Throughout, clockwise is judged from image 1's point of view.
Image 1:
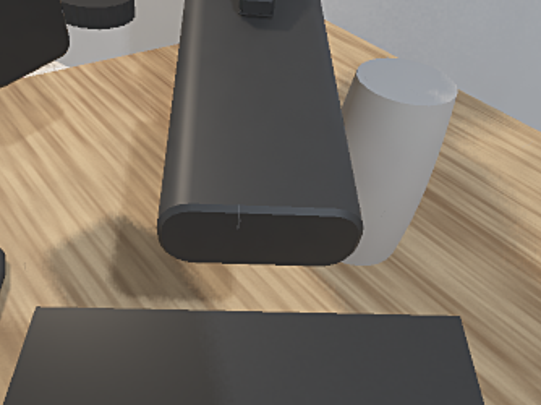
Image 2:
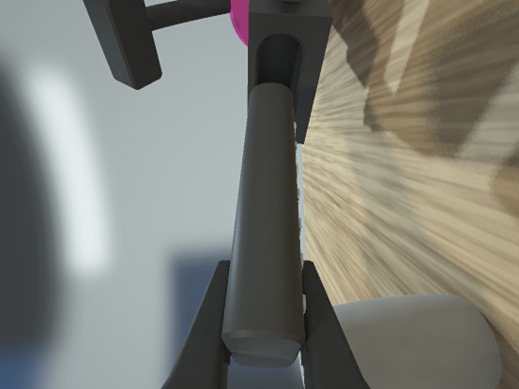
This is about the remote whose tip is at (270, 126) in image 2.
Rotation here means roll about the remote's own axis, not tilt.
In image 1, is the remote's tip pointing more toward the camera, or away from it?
toward
